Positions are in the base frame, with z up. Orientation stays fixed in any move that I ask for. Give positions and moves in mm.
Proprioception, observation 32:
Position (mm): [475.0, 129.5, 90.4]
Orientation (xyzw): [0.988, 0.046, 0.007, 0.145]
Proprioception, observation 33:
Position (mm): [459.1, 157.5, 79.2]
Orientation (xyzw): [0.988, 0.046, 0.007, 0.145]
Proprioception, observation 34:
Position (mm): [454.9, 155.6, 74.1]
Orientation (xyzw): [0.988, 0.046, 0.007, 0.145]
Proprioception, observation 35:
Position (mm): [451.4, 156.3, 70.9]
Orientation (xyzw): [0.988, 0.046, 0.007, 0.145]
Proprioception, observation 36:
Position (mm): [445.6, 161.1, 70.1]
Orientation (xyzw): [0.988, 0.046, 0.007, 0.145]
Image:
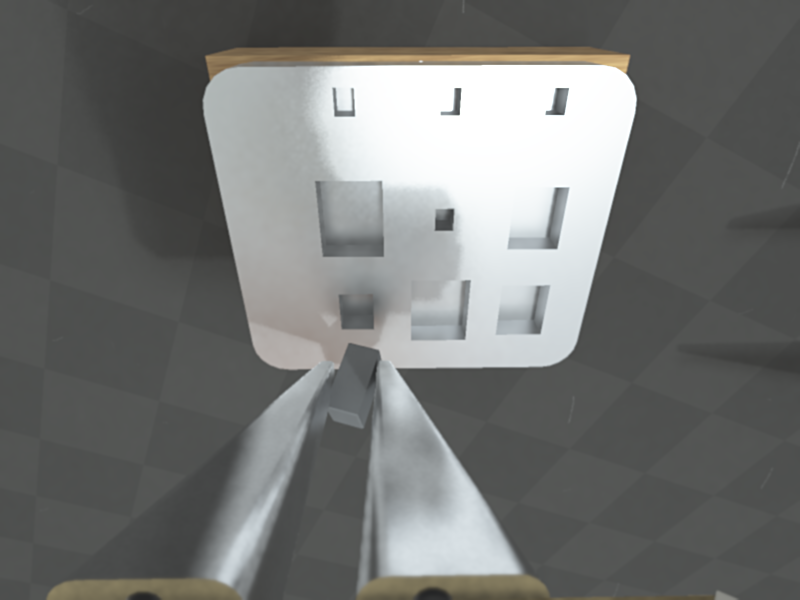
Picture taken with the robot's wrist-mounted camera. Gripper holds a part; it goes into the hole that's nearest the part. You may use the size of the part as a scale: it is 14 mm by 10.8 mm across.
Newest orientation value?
[0.988, 0.046, 0.007, 0.145]
